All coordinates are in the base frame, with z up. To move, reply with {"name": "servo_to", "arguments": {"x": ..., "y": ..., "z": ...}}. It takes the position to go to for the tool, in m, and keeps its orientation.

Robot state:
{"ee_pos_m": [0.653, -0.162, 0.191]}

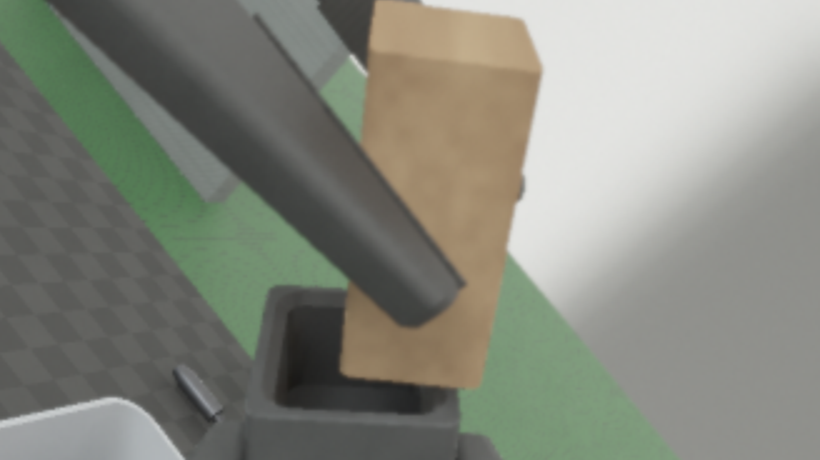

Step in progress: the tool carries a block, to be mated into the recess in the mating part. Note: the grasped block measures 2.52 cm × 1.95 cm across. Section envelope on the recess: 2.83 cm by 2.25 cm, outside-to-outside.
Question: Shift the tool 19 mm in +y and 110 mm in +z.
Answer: {"name": "servo_to", "arguments": {"x": 0.653, "y": -0.143, "z": 0.301}}
